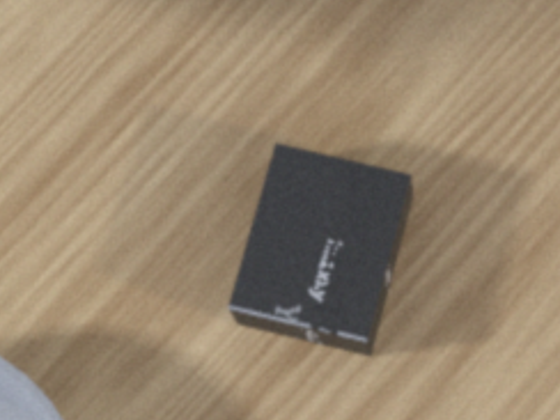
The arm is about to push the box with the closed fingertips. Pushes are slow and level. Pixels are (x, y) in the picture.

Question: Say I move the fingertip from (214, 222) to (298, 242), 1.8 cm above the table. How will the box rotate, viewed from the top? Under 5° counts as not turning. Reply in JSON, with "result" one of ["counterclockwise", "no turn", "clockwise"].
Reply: {"result": "no turn"}

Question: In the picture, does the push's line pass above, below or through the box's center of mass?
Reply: Through it

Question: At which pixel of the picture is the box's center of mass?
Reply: (323, 250)

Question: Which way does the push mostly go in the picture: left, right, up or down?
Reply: right
